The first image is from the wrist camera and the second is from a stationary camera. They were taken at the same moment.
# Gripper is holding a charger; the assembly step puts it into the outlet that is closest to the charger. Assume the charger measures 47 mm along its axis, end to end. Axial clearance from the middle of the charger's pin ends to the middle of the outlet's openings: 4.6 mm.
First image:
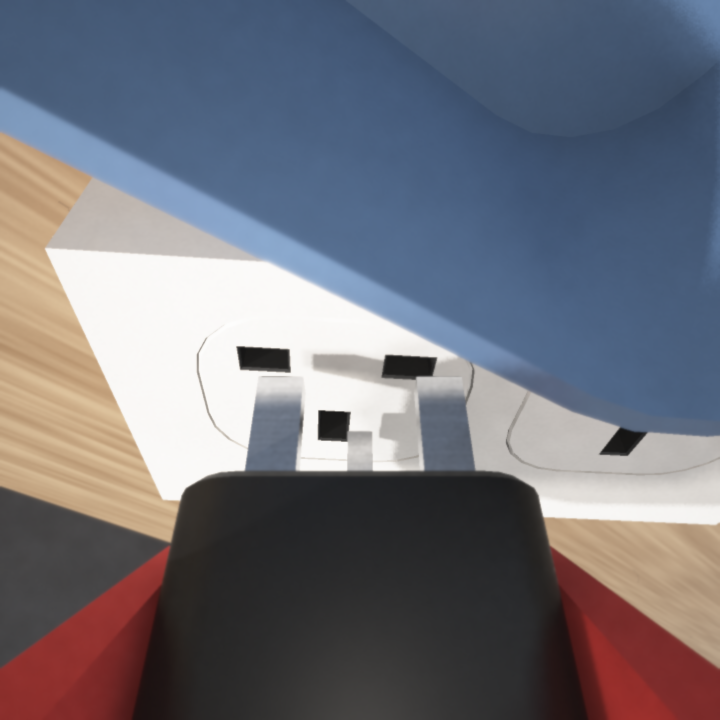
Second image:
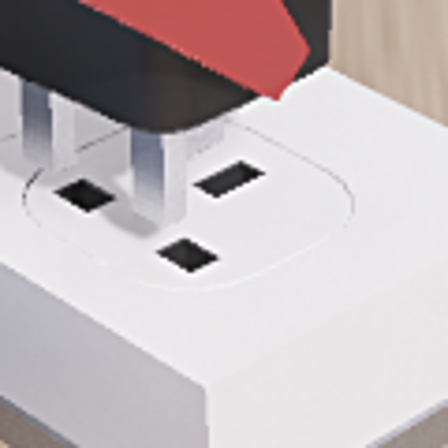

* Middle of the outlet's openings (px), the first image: [334, 401]
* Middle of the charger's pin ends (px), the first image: [359, 417]
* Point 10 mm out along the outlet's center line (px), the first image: [331, 453]
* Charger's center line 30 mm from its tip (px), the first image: [359, 628]
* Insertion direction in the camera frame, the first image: [0.02, -0.75, 0.66]
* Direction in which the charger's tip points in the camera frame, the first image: [0.00, -0.79, 0.62]
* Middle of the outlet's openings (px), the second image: [188, 198]
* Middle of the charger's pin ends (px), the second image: [154, 166]
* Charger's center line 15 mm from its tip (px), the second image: [152, 71]
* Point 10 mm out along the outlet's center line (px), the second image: [184, 138]
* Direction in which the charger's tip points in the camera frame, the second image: [-0.06, 0.89, 0.45]
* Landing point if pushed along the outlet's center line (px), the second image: [156, 194]
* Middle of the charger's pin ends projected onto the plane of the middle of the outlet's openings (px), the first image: [360, 393]
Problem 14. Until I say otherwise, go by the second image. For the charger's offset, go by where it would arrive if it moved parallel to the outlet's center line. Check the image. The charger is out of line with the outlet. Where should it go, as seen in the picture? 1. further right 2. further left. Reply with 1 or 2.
1
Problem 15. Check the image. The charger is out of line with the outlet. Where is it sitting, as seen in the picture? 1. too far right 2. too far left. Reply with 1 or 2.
2
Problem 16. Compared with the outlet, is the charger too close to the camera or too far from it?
Too far
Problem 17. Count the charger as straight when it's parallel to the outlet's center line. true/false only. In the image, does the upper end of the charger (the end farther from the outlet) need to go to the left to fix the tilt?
true
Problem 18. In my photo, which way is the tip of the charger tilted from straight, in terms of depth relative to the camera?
Toward the camera
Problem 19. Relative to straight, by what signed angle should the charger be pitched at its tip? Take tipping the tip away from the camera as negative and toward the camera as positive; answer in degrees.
-3°
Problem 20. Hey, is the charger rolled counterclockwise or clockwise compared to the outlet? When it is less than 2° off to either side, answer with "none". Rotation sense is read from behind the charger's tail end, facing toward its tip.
Counterclockwise
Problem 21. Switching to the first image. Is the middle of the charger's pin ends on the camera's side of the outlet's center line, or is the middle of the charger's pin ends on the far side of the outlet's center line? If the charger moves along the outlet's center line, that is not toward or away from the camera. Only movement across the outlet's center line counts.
Camera's side
